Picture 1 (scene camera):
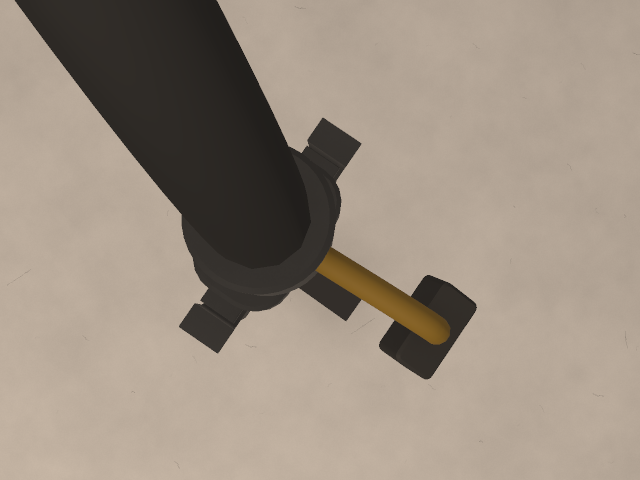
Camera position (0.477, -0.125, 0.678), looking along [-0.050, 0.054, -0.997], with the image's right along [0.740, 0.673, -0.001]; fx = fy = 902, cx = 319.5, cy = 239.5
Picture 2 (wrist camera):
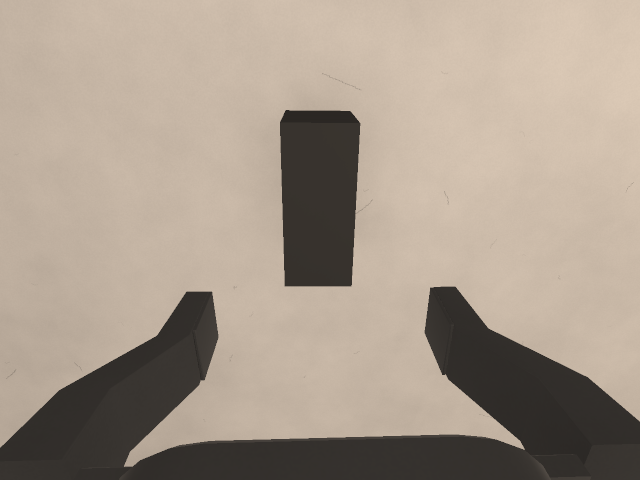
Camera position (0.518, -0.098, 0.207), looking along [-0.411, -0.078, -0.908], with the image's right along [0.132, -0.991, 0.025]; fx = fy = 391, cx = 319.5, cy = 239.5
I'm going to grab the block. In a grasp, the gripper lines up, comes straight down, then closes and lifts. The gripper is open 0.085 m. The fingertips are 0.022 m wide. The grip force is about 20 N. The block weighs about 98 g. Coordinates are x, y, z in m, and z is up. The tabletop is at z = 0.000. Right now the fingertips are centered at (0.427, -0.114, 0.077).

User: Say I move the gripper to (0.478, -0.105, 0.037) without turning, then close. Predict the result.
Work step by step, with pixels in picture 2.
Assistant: Open fingertips: (216, 161) and (410, 158)
Their height above the table: 0.037 m
Way in: clear.
The fingers overlap it by 0.006 m from their tips.
Width at the pads: 0.032 m
Once gripped, the pads press on it head-on.
Weight: about 98 g
Center of mass: (318, 197), 0.022 m horizontally from the middle of where it's gripped
The pads can hold that.
Answer: It's held firmly, and lifts cleanly.

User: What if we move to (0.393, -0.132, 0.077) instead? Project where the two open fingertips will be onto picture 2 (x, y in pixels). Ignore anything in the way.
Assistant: (256, 381) and (448, 377)

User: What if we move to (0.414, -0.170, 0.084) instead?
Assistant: (350, 362) and (555, 358)

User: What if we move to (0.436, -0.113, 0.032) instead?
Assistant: (233, 244) and (404, 241)

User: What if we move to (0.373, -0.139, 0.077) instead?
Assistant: (268, 415) and (451, 410)

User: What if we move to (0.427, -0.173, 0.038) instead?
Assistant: (351, 280) and (519, 277)

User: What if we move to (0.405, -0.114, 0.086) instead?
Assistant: (209, 373) and (419, 368)

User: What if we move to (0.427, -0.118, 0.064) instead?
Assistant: (231, 297) and (427, 293)
